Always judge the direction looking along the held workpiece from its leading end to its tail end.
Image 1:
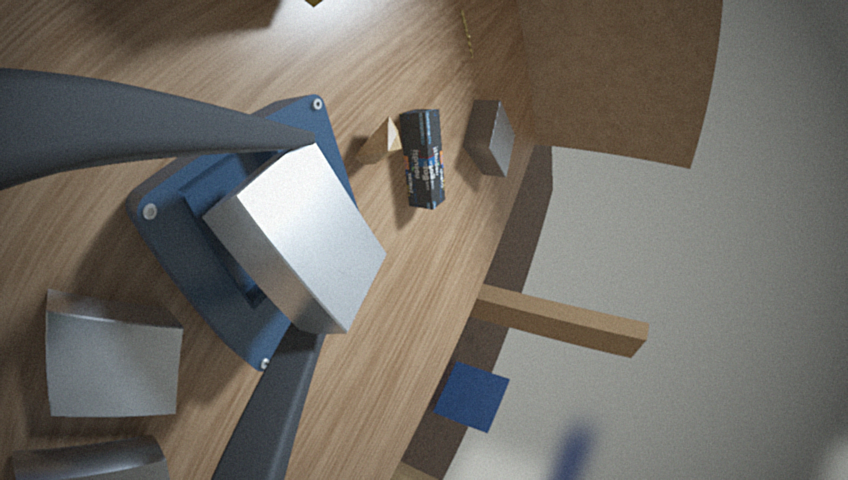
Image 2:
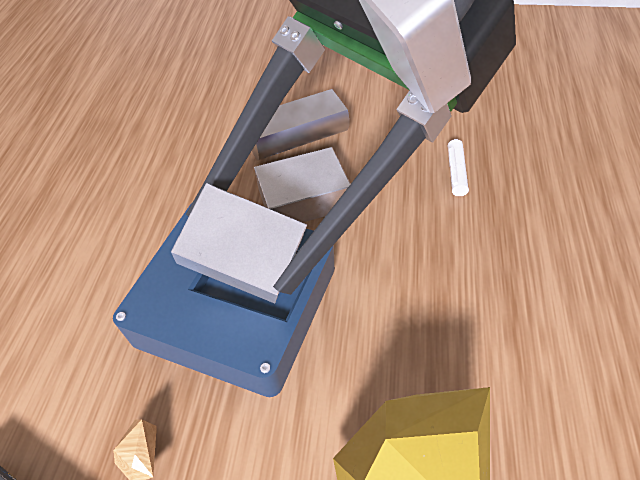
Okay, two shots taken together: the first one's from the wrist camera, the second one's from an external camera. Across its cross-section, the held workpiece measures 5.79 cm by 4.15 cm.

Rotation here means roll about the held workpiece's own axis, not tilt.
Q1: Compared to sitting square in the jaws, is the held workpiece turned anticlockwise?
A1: No
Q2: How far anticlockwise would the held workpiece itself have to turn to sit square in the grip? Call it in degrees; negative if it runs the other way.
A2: +22
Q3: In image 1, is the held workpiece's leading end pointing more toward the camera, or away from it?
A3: Away
